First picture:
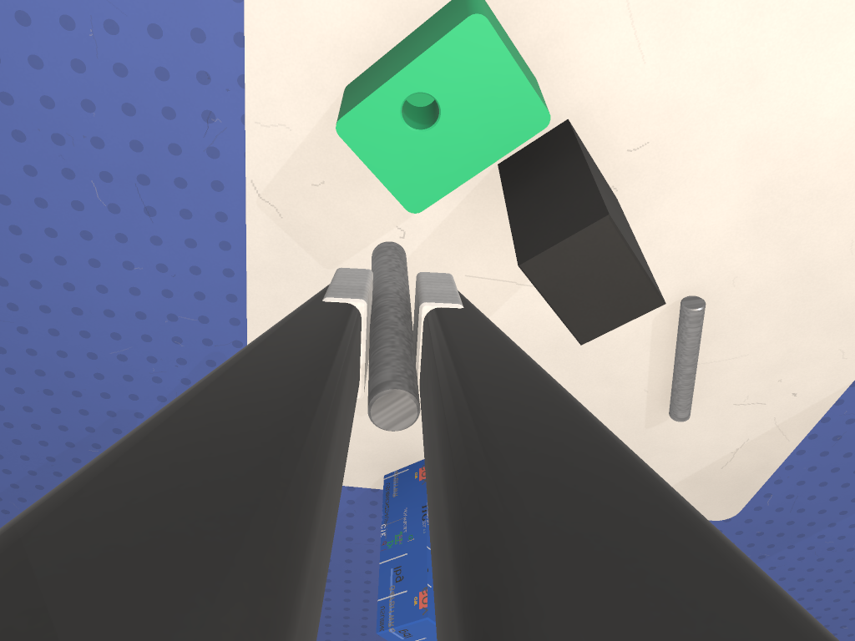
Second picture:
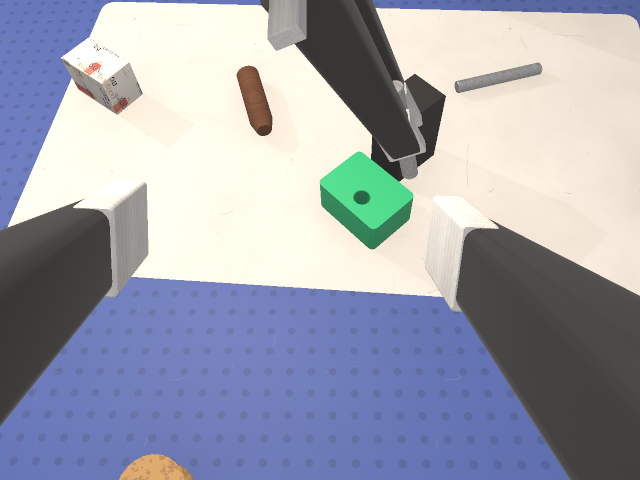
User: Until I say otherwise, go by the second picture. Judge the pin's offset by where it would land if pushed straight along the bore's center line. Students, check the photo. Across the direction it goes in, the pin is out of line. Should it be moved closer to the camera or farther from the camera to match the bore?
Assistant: Farther
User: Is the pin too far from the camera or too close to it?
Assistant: Too close to the camera, by 2.6 mm.
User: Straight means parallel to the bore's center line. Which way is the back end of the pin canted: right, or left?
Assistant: It's canted left.
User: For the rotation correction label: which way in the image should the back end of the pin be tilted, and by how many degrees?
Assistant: Right, 12°
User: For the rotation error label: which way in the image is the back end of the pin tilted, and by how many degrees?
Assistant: Left, 12°
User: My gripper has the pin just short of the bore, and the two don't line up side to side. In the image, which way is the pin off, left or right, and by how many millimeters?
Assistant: Right, 26.0 mm
